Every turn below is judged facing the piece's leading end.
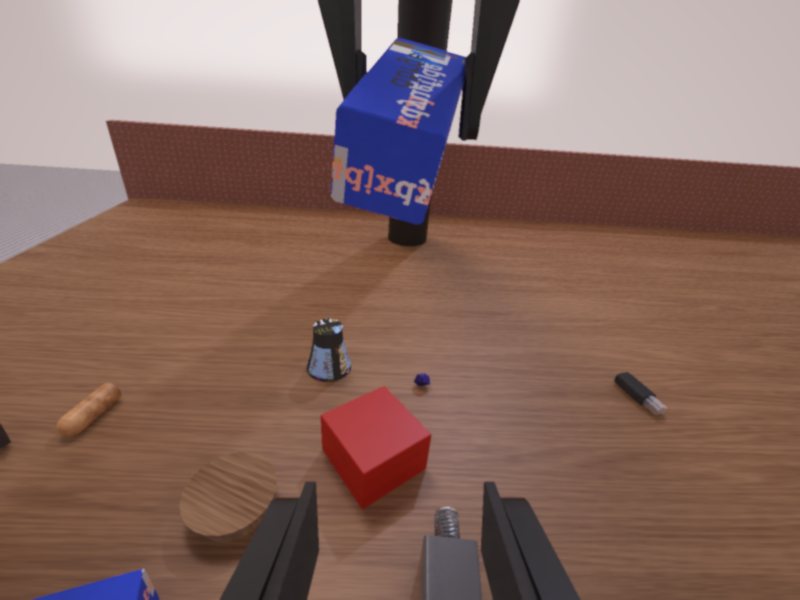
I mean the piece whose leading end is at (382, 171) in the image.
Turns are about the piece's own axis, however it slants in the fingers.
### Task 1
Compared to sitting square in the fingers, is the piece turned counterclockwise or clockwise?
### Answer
clockwise
